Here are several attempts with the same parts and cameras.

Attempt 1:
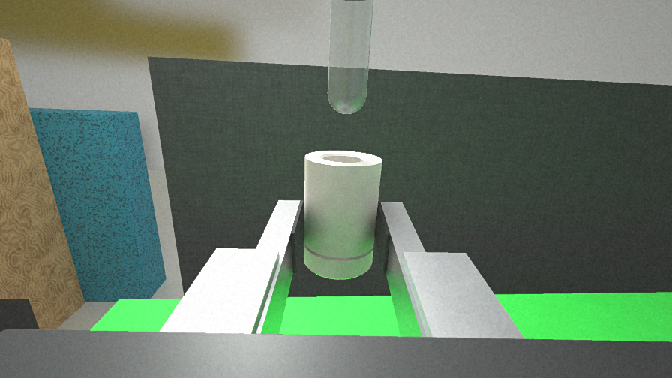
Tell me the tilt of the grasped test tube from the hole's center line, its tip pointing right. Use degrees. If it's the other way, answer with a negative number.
0
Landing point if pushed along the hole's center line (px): (343, 157)
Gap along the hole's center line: 19 mm

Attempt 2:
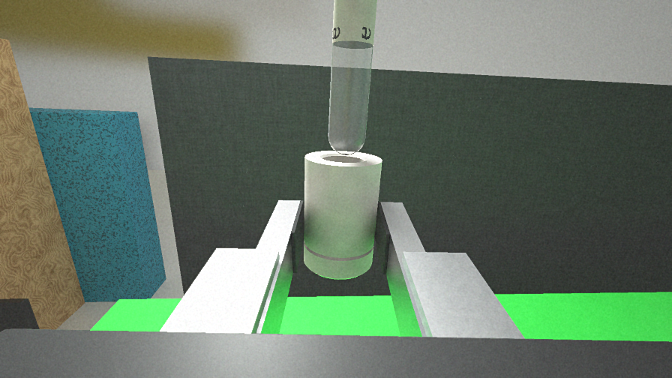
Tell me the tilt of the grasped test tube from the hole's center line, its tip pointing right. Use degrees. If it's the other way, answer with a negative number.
0
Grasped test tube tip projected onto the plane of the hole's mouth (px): (345, 157)
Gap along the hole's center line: 2 mm
